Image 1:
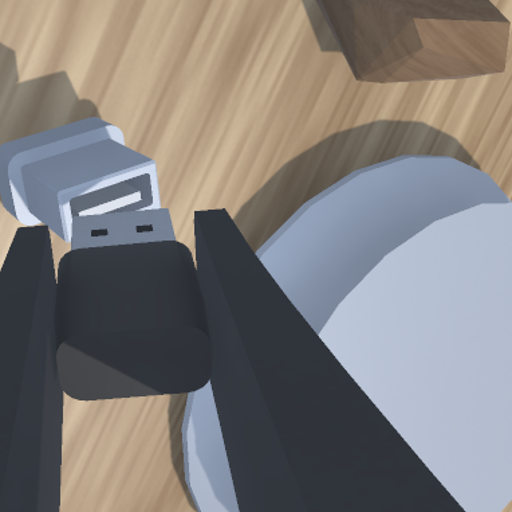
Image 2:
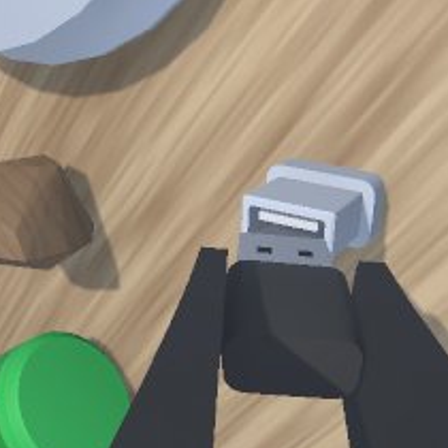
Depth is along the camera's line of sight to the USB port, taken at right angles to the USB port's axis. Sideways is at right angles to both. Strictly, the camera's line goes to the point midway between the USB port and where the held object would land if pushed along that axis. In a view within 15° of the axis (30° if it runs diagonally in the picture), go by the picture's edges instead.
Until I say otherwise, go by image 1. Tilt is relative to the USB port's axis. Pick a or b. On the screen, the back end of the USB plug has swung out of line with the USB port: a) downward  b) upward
a
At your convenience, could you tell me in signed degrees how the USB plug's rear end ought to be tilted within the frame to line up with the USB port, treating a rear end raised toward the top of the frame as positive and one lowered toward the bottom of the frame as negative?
+18°
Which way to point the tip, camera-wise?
Toward the camera.
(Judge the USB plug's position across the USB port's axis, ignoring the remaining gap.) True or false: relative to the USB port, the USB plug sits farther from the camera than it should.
False
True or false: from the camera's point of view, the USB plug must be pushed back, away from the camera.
True
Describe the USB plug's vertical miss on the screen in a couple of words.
Too far down
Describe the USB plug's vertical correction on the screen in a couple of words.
Move it up
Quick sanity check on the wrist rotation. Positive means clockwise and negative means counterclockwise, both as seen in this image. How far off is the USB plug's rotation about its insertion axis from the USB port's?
3°
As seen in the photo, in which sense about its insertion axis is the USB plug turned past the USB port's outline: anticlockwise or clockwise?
clockwise
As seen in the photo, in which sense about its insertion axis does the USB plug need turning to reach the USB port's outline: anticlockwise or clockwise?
anticlockwise
